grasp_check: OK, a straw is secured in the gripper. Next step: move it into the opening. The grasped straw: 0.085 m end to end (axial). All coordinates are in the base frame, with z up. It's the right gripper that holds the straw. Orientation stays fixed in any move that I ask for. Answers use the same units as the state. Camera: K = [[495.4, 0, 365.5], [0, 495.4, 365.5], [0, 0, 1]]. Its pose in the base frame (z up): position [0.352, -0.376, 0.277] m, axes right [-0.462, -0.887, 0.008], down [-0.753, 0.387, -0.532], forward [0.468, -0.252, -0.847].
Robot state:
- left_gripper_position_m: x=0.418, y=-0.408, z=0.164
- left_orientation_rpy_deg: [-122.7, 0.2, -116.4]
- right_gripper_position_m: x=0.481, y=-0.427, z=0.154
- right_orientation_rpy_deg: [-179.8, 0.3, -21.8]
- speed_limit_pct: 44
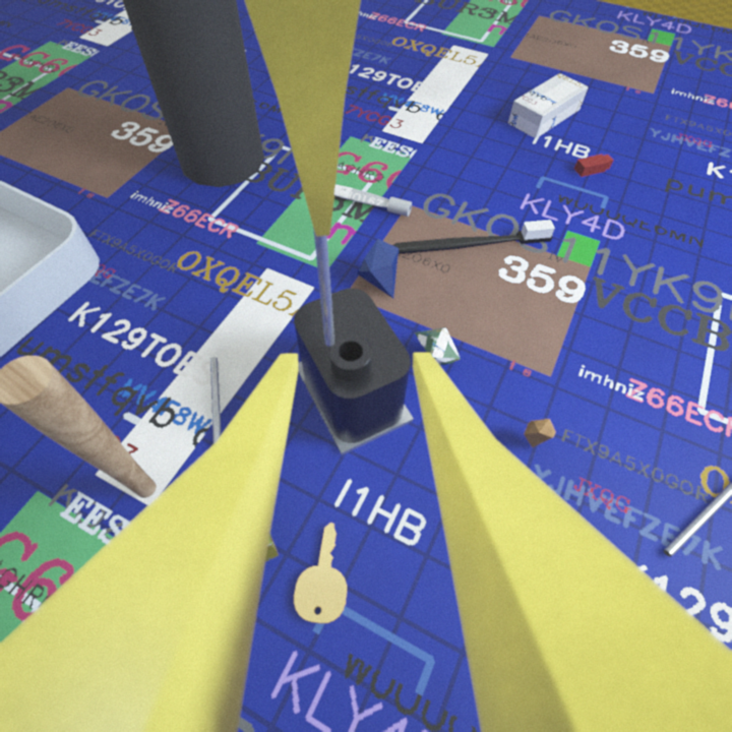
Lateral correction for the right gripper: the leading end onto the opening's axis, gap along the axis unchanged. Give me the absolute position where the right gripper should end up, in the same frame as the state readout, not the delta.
x=0.477, y=-0.436, z=0.154
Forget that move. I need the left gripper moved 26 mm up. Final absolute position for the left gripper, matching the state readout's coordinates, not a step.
x=0.418, y=-0.408, z=0.190
